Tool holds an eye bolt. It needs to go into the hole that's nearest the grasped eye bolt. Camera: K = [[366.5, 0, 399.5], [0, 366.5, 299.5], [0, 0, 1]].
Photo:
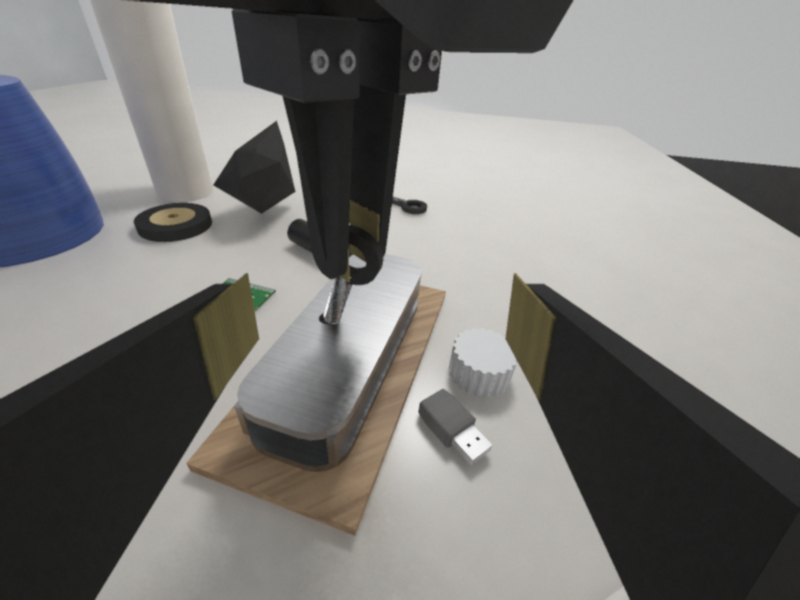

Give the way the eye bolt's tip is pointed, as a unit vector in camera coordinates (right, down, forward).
[-0.32, 0.66, 0.68]
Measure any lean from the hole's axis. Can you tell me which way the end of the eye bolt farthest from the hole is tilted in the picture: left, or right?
Right
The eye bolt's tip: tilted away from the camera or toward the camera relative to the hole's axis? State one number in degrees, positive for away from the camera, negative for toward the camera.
11
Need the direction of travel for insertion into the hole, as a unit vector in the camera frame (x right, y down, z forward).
[-0.06, 0.80, 0.60]
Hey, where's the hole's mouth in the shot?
[328, 318]
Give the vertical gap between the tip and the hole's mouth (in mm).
1 mm
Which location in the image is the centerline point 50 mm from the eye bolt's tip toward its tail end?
[358, 234]
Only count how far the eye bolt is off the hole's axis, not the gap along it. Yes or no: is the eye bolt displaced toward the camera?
Yes
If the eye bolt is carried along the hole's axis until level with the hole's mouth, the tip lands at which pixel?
[332, 319]
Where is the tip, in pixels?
[332, 317]
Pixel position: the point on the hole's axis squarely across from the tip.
[328, 316]
